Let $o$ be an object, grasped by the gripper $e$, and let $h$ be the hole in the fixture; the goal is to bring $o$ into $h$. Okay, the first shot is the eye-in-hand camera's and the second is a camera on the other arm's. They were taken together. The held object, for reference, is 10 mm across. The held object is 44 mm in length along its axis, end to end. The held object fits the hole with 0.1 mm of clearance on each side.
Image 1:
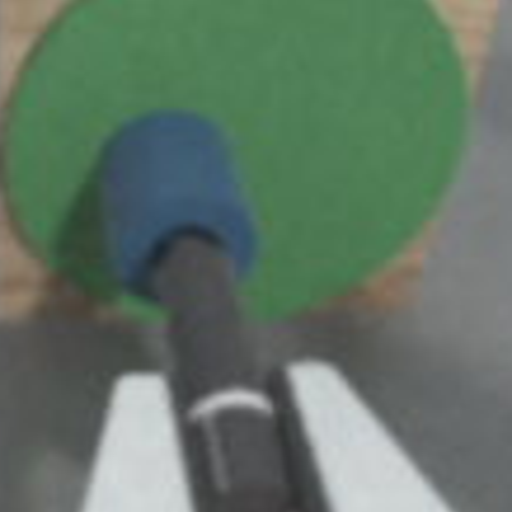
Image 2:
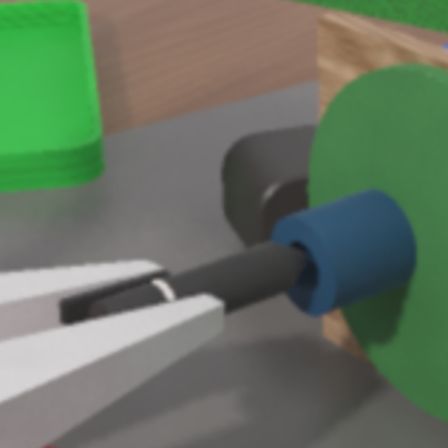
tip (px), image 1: (187, 244)
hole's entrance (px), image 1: (185, 255)
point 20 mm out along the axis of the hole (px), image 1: (210, 363)
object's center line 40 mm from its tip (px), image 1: (242, 484)
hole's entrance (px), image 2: (302, 266)
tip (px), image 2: (301, 258)
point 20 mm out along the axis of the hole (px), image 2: (216, 298)
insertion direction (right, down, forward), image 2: [0.85, -0.23, 0.47]
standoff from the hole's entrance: 0.2 mm
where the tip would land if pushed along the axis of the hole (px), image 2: (302, 258)
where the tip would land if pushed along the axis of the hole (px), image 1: (187, 244)
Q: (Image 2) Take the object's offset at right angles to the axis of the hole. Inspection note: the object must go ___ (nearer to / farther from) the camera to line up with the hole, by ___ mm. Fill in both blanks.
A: Farther from, 1.1 mm
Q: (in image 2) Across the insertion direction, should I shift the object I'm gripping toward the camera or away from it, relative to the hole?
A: I should shift it away from the camera.
